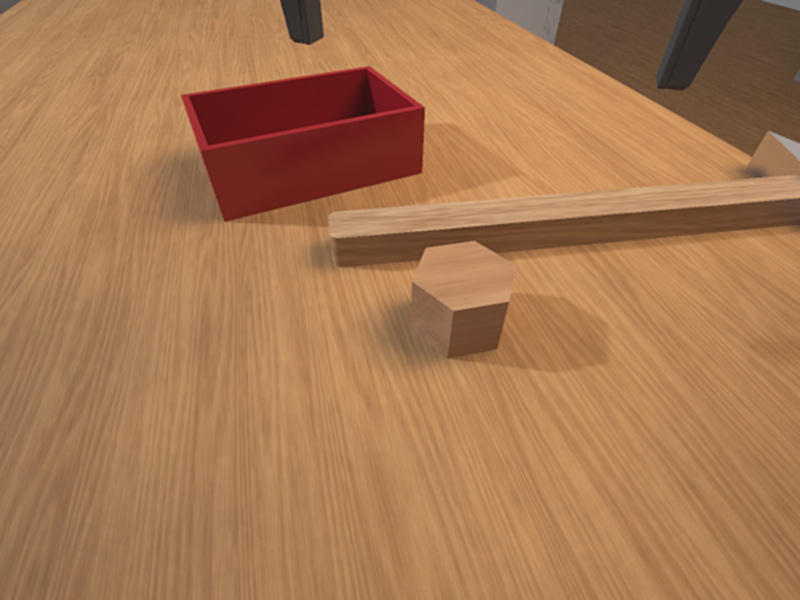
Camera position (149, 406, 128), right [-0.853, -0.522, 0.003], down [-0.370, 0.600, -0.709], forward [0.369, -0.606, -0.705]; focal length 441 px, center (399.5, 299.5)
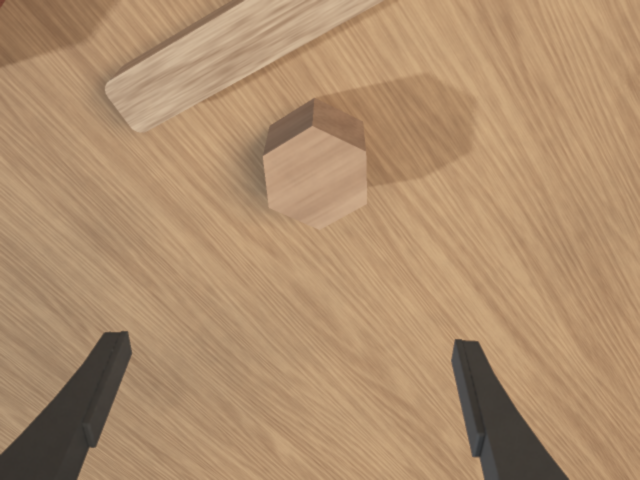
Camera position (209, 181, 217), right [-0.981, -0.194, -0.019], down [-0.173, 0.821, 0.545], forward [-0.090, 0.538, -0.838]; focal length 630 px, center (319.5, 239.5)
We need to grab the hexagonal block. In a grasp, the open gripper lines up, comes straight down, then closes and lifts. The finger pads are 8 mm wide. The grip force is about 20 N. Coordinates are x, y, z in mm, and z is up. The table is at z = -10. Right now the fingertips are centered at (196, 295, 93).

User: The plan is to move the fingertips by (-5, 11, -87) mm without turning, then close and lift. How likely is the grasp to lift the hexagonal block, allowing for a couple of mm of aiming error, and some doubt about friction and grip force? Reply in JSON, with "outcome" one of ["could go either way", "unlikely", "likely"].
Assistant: {"outcome": "unlikely"}
